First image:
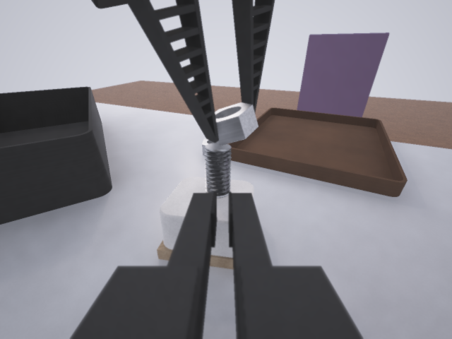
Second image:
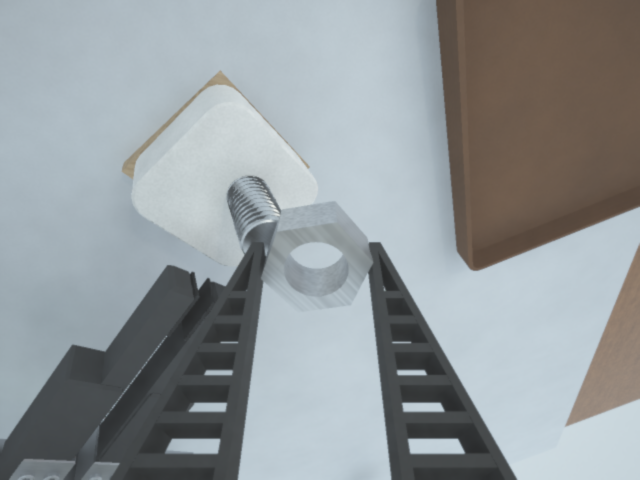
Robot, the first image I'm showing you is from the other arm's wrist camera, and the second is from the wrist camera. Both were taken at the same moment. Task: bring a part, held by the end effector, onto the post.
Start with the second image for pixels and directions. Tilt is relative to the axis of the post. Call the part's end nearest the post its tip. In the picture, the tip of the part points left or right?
right
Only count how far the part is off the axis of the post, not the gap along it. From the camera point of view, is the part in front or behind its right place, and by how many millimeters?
Behind, 4 mm
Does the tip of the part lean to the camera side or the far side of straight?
It leans to the far side, by 14°.
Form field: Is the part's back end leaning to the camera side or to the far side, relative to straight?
The back end leans 14° to the camera side.
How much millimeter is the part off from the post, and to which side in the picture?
13 mm to the right
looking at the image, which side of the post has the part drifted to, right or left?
right
